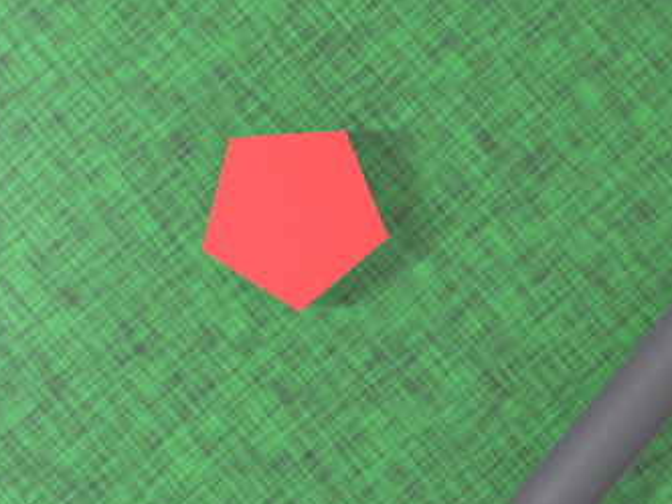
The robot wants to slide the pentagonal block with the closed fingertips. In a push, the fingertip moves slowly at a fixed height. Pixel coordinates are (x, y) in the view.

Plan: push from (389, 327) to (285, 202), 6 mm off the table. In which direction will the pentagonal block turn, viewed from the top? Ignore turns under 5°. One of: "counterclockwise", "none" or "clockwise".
none
